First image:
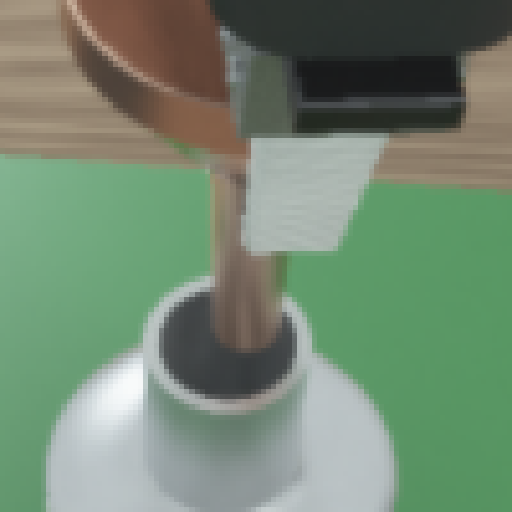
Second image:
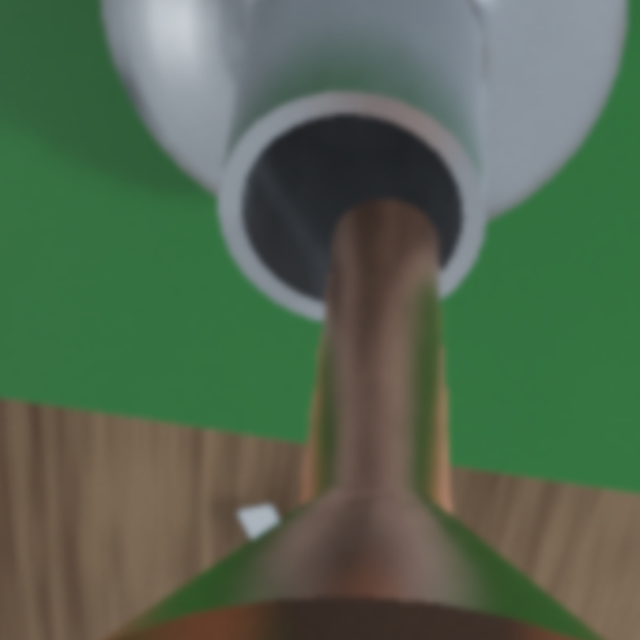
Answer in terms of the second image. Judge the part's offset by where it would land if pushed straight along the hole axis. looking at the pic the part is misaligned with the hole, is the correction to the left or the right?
to the left
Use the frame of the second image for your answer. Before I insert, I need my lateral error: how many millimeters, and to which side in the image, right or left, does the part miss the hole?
4 mm, right
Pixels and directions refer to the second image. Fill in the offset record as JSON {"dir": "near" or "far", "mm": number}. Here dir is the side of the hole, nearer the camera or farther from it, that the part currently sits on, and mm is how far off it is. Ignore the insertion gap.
{"dir": "far", "mm": 3}
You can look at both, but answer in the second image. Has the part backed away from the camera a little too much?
Yes
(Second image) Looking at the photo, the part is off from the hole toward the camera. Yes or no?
No
